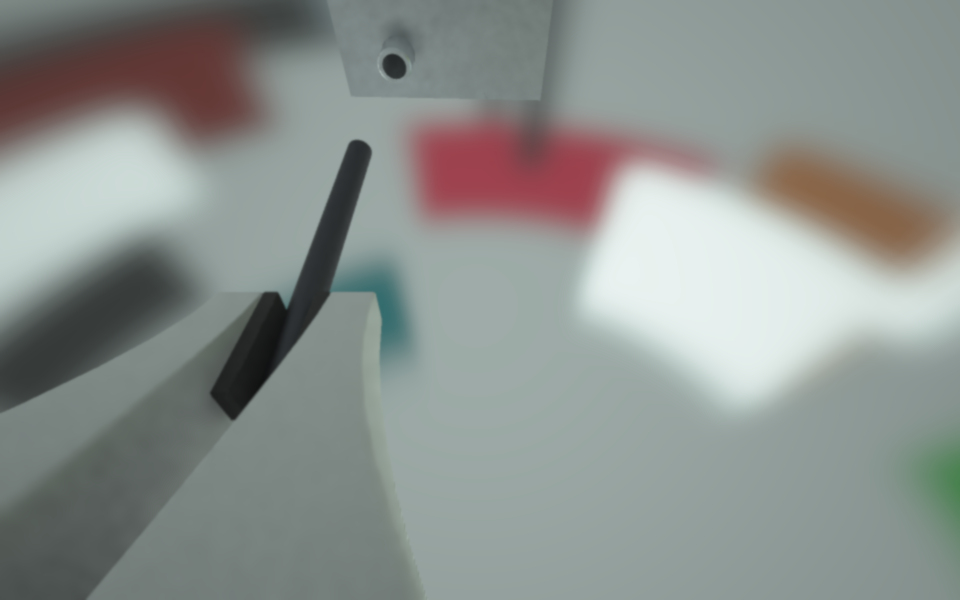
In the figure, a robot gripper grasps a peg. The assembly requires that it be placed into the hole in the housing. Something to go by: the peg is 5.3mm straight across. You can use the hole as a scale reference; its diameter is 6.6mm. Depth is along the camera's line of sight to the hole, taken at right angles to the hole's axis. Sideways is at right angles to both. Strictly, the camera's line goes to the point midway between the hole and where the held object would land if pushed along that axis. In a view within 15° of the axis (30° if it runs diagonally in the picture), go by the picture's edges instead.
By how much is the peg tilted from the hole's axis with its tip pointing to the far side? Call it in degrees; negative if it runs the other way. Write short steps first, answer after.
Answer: If it were straight, the peg would be seen about 37° from end-on
It's seen about 37° from end-on
Its back end leans 37 - 37 = 0°
Answer: 0

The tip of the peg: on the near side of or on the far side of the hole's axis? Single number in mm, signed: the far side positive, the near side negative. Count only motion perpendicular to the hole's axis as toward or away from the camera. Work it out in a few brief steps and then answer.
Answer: Tip at [360, 148], hole at [394, 66]
Gap along the axis ≈ 36.5 mm
Pushed straight in, it lands at [387, 69]
Its miss has a component of 5.8 px to the far side
Scale that way ≈ 3.59 px/mm
Offset = 5.8 / 3.59 = 1.6 mm
Answer: 1.6

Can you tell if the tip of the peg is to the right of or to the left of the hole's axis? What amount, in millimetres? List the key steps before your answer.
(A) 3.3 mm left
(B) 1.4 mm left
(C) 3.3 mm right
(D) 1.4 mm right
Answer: Tip at [360, 148], hole at [394, 66]
Gap along the axis ≈ 36.5 mm
Pushed straight in, it lands at [387, 69]
Its miss has a component of 5.7 px left
Scale that way ≈ 3.99 px/mm
Offset = 5.7 / 3.99 = 1.4 mm
Answer: B

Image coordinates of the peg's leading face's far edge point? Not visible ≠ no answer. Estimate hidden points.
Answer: [358, 156]

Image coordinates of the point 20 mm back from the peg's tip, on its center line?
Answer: [339, 210]

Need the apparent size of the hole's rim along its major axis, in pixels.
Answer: 27

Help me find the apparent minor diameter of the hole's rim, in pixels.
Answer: 23

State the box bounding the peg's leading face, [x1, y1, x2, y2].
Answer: [350, 140, 370, 157]

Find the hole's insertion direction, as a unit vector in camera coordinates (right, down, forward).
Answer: [0.04, -0.81, 0.58]
